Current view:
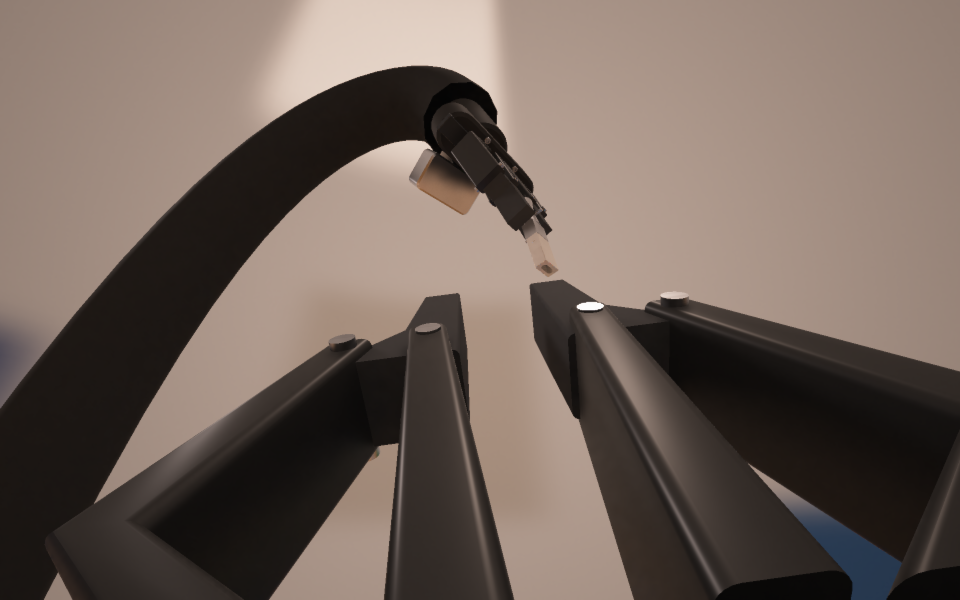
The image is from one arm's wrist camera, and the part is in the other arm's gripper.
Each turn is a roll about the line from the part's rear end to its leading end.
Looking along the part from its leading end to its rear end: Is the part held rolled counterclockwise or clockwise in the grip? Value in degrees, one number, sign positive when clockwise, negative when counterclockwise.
-1.6
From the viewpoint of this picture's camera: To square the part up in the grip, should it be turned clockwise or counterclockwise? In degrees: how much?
1.6° clockwise
